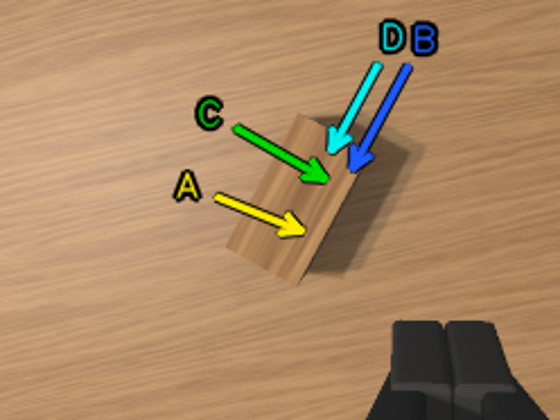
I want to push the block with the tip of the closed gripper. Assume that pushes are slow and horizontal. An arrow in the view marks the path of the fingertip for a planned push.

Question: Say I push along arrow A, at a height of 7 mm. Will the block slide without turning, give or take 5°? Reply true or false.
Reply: false
